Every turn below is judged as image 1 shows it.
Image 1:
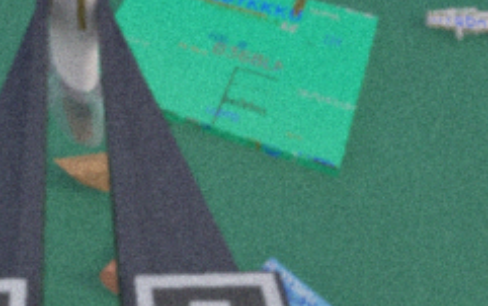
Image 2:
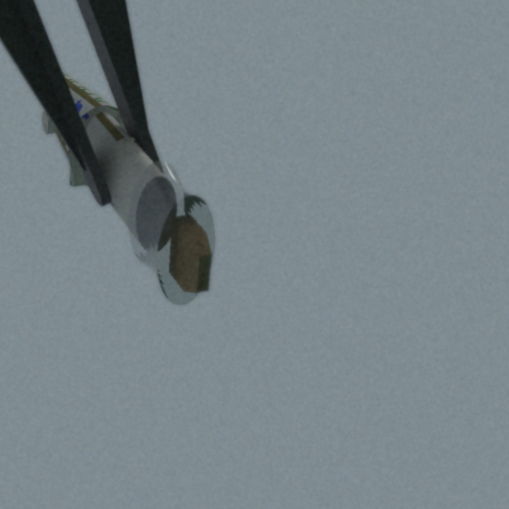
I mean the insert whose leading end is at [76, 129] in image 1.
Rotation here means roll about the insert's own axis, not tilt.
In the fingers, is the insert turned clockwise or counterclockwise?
Counterclockwise
